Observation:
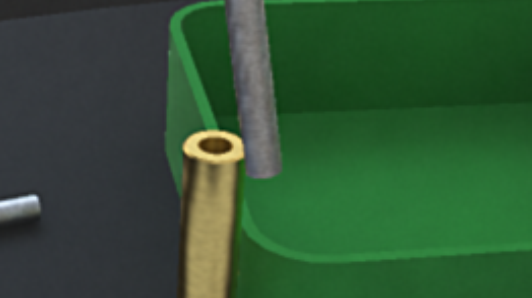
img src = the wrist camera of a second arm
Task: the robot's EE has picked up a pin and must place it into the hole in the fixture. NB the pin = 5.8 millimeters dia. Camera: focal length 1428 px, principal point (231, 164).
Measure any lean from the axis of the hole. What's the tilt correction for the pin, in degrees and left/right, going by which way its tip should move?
10° left

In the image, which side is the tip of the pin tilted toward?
Right

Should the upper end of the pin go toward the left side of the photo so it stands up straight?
No

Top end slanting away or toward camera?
away

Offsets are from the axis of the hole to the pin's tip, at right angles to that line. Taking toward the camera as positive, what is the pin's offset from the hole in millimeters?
15.9 mm

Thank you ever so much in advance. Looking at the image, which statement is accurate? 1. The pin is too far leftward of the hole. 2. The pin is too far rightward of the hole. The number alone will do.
2
